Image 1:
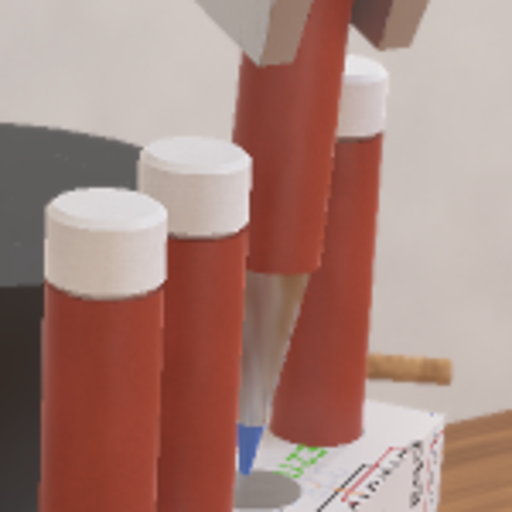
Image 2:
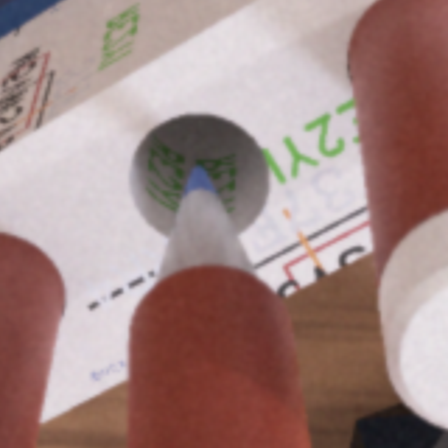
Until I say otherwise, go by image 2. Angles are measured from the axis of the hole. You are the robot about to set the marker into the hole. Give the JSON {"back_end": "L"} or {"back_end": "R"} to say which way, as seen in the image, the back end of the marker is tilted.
{"back_end": "R"}
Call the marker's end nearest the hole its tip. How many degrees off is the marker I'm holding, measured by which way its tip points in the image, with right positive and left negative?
-4°
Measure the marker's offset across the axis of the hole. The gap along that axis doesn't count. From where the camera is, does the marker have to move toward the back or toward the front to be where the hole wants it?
back
